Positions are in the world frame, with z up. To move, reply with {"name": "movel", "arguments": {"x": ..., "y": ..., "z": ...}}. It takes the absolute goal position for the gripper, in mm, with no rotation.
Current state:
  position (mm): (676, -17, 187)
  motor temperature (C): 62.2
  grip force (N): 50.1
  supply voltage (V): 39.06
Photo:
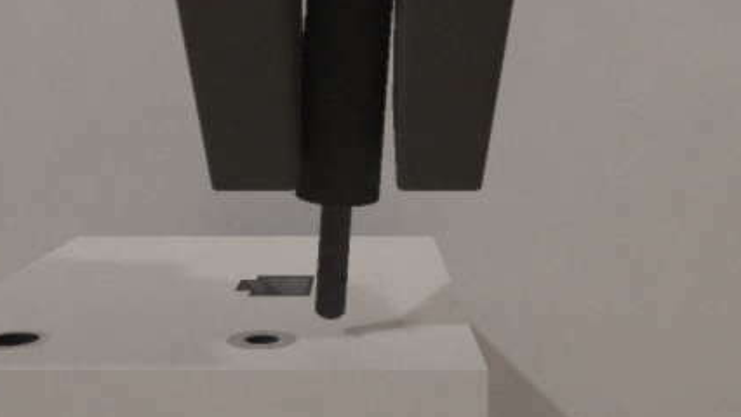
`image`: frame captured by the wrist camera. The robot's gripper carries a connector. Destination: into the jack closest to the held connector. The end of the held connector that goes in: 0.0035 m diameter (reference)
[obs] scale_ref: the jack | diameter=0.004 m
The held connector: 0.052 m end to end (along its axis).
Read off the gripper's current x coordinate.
676
